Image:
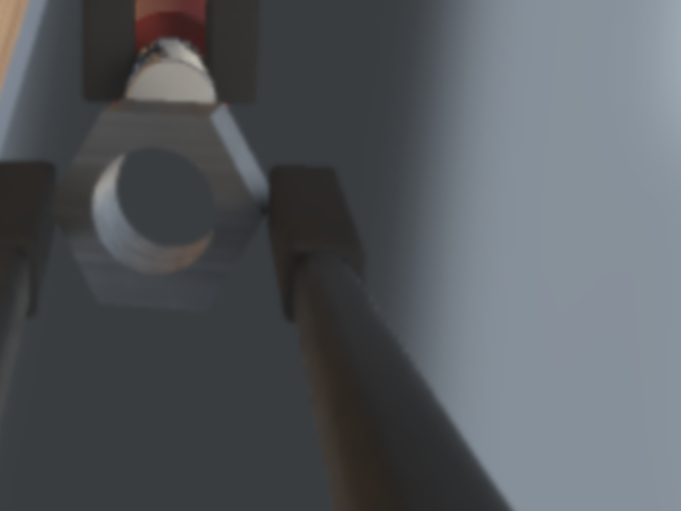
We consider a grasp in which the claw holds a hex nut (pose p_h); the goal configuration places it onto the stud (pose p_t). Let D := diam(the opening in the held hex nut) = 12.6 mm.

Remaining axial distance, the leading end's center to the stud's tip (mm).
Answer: Hard to tell from nearly end-on: probably 19 to 36 mm. A look from the side would help.
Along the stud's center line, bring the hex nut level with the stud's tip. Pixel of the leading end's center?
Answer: (171, 138)
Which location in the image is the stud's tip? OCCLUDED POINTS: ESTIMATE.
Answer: (170, 103)
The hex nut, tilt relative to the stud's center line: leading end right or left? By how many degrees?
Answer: right, 10 degrees
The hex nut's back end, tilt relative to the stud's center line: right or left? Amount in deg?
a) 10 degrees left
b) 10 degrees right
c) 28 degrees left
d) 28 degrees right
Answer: a
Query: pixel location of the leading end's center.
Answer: (171, 188)
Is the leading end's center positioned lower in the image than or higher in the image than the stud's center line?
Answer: lower
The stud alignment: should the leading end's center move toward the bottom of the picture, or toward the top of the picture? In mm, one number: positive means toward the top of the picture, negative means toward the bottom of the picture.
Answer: +4.6
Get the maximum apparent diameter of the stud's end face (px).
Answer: 88 px
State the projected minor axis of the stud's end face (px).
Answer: 87 px
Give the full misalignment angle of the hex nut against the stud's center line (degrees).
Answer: 11 degrees
